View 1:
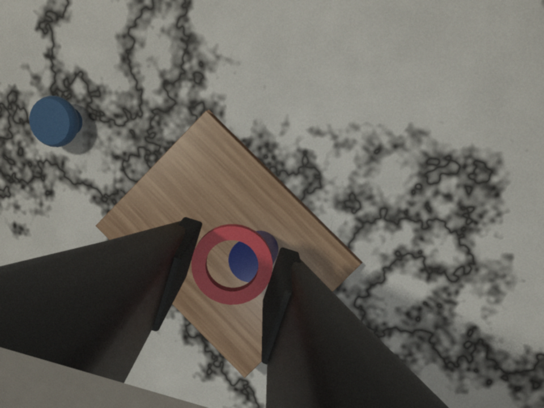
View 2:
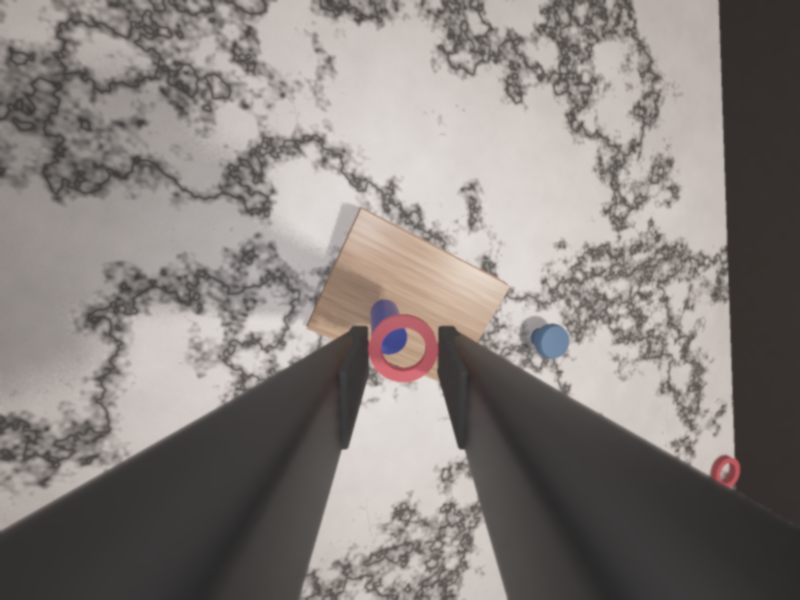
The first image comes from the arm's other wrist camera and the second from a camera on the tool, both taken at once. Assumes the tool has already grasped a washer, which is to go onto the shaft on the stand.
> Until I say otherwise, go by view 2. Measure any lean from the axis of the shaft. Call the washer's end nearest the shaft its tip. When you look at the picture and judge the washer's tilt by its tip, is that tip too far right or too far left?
The tip is too far right.
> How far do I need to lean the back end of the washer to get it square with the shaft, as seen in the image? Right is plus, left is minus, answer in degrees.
6°
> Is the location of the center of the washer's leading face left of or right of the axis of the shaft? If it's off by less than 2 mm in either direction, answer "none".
right
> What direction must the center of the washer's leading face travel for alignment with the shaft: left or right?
left
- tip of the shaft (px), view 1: (250, 260)
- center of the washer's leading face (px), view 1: (232, 262)
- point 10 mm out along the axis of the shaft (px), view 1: (246, 264)
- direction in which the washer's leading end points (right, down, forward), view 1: [-0.01, -0.16, 0.99]
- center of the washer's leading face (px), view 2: (403, 346)
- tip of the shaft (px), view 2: (389, 338)
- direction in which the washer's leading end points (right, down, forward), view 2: [0.00, -0.16, 0.99]
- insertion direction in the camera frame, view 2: [-0.12, -0.26, 0.96]
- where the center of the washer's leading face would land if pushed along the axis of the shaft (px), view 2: (400, 336)
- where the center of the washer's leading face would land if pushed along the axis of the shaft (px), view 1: (237, 258)
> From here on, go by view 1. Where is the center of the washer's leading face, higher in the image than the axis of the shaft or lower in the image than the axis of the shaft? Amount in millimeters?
higher, 0.7 mm
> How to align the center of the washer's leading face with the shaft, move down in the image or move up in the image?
down
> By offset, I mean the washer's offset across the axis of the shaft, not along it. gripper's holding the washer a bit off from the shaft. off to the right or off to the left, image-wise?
to the left
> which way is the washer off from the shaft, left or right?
left
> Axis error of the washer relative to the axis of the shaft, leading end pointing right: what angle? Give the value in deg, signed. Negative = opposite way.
-5
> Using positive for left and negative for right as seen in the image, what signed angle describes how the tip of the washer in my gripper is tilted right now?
5°
